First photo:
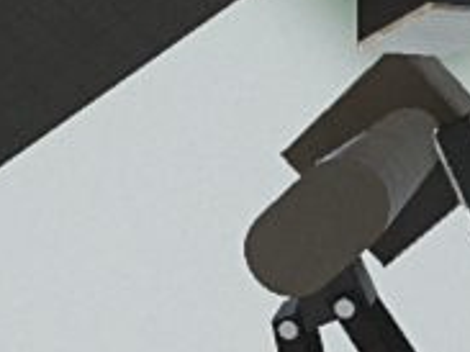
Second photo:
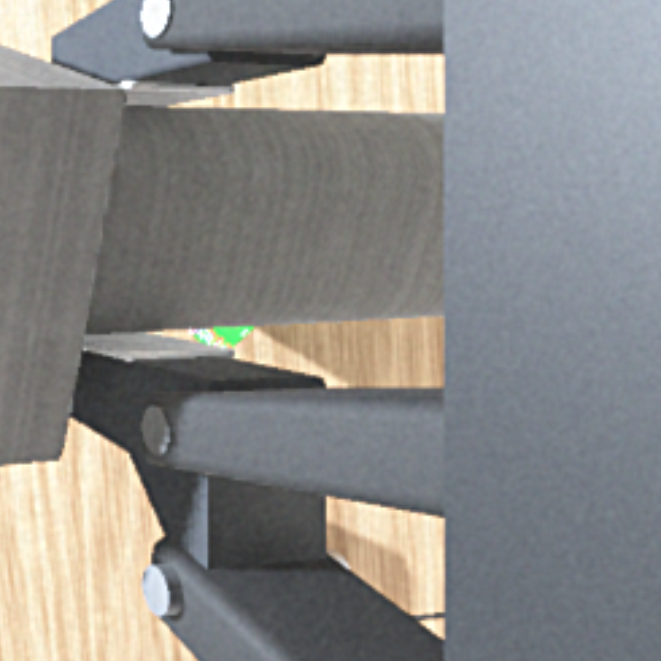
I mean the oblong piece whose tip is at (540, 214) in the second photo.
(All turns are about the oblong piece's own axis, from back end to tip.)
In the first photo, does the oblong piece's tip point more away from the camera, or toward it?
toward
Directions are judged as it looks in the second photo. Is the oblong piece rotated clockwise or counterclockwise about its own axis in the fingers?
clockwise
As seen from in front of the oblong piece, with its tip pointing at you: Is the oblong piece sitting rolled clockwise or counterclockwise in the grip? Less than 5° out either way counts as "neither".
counterclockwise
